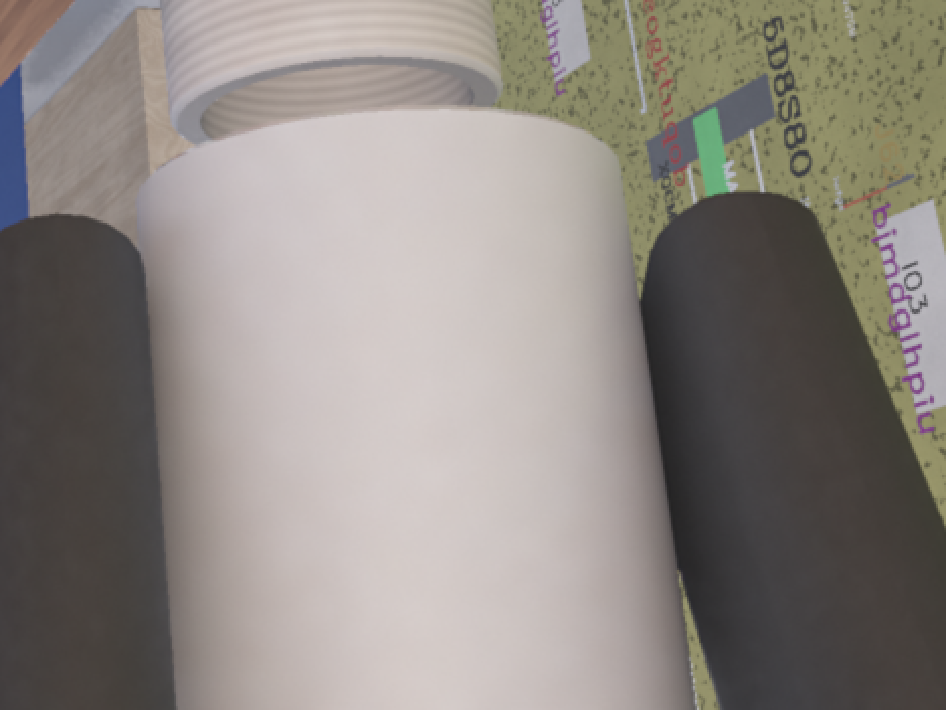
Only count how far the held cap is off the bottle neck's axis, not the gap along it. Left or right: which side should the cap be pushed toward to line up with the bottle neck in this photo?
left
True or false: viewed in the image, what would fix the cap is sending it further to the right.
False
